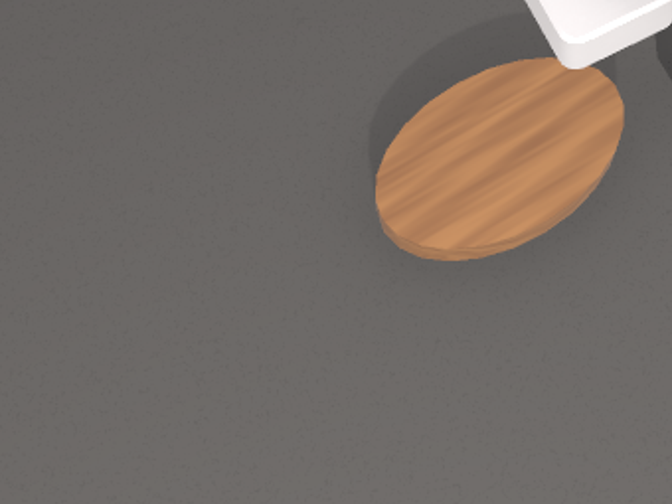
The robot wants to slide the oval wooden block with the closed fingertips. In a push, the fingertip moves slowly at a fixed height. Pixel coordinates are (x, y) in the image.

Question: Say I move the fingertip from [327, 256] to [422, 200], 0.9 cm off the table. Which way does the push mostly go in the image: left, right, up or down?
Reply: right

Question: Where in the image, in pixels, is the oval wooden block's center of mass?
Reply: [500, 157]

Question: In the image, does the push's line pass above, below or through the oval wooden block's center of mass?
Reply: Through it

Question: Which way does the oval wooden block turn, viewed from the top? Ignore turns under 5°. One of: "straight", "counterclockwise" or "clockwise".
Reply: straight
